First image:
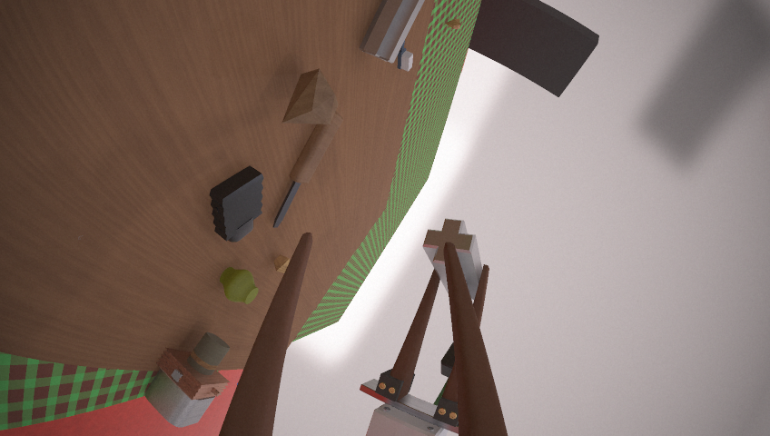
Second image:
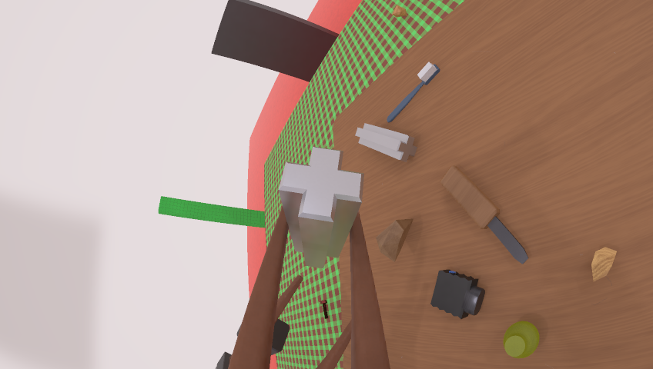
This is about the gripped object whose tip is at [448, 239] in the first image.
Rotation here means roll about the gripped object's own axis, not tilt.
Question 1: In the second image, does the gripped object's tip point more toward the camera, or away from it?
away

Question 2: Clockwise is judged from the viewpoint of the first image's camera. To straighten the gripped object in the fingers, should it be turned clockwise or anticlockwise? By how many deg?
5 degrees clockwise
